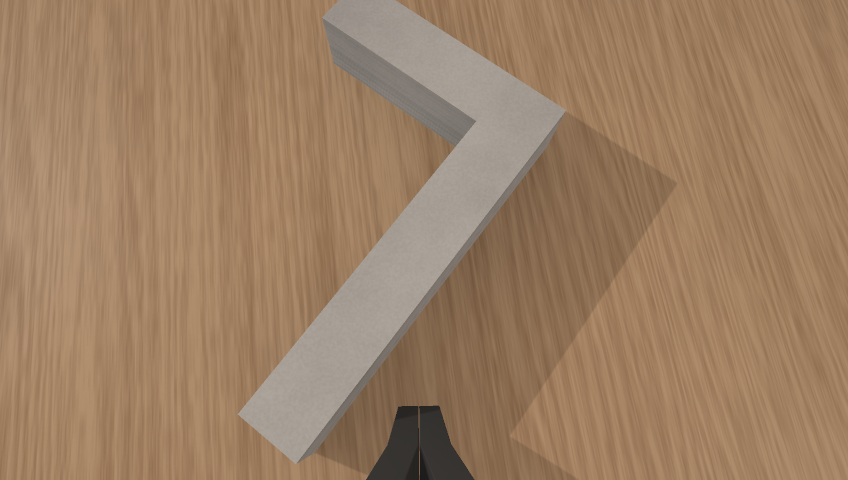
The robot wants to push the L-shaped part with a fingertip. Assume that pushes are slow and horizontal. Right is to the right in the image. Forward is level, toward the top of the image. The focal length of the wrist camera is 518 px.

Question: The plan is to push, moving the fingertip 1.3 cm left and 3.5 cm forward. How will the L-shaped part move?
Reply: It slides, and turns clockwise by about 15° (seen from above).

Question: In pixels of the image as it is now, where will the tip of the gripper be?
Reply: [373, 297]

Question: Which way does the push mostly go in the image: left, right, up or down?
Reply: up

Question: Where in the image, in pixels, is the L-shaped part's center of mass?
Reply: [416, 192]

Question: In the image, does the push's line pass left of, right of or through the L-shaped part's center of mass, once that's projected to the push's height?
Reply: Left of it

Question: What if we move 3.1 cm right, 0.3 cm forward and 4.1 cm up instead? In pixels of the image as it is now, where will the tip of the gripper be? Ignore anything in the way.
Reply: [574, 424]

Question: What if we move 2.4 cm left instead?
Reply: [329, 424]

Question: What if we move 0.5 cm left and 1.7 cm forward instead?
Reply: [401, 362]
